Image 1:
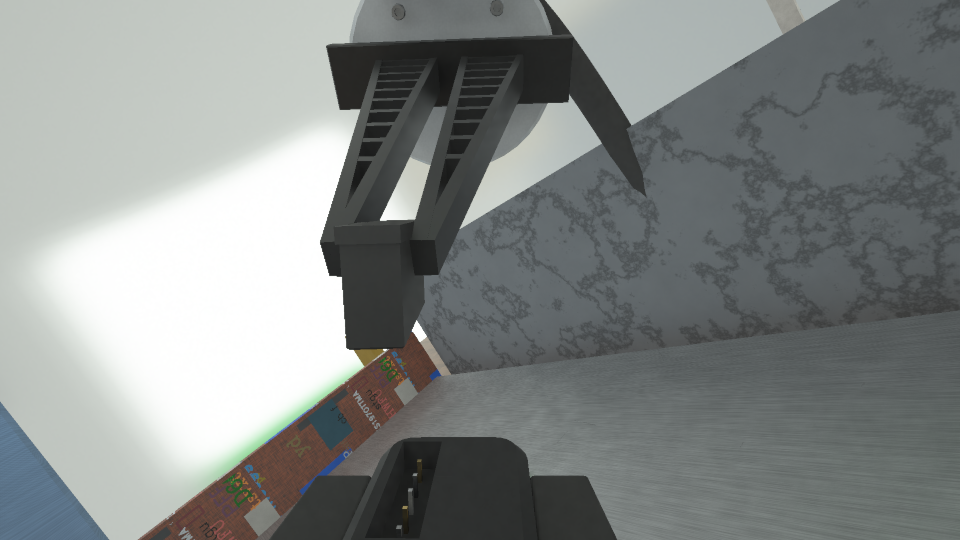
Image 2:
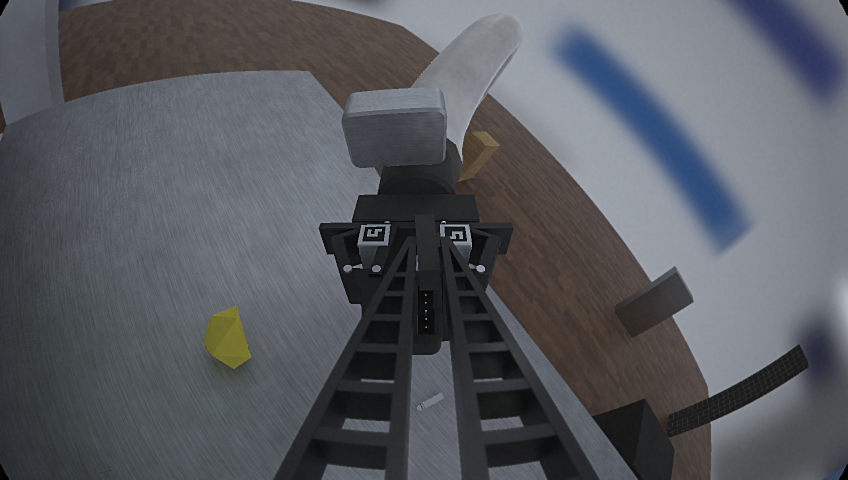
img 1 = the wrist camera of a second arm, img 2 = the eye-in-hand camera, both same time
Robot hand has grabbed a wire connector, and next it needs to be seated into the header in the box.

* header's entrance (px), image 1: (409, 481)
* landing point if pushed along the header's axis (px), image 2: (426, 299)
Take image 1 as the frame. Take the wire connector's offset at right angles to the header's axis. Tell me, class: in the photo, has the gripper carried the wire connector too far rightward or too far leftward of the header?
It has carried it too far leftward.
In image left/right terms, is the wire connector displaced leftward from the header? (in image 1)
Yes
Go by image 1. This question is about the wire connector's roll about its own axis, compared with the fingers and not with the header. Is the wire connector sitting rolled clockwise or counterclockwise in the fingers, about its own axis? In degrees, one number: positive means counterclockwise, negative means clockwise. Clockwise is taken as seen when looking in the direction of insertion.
4
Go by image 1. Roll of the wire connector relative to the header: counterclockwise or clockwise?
counterclockwise
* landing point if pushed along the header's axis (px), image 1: (402, 503)
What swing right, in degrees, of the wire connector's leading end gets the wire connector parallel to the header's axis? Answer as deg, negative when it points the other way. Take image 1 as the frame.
0
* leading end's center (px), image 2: (426, 264)
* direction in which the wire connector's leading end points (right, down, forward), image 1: [0.02, 0.99, 0.14]
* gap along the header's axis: 28.0 mm
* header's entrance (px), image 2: (426, 309)
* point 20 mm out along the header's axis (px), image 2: (426, 286)
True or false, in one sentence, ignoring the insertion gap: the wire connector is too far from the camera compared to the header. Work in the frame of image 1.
False, it is not too far from the camera.
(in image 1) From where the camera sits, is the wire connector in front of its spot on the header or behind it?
in front
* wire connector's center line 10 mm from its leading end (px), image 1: (389, 253)
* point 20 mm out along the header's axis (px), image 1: (404, 363)
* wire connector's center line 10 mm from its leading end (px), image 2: (426, 247)
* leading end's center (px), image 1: (393, 323)
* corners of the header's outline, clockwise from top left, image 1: (403, 441), (441, 441), (419, 538), (364, 537)
